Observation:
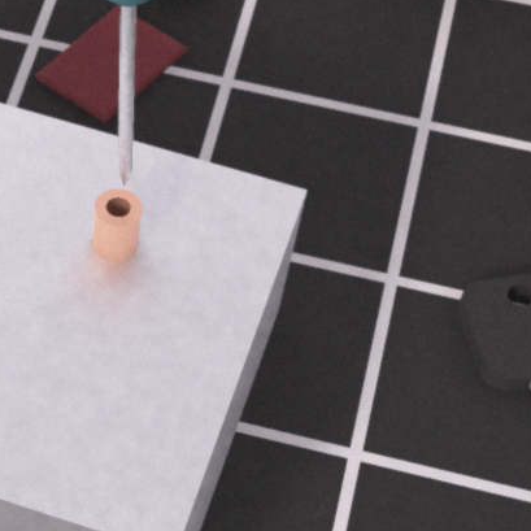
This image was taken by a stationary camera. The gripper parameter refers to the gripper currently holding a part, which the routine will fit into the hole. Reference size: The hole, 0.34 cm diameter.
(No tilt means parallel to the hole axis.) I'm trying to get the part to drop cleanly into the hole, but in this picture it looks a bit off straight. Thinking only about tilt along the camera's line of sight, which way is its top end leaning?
Away from the camera
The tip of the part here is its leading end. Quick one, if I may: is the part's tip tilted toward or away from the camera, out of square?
Toward
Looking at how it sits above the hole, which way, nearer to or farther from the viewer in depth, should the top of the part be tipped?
Toward the viewer
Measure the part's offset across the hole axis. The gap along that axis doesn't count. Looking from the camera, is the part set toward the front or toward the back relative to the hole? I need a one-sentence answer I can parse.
It is set toward the back.
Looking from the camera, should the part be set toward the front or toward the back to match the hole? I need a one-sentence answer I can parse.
It should be set toward the front.
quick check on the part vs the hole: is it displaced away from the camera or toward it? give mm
away from the camera, 3 mm
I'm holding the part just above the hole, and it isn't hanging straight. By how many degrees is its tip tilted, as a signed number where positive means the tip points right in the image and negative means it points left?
3°
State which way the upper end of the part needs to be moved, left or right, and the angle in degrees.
Right, 3 degrees
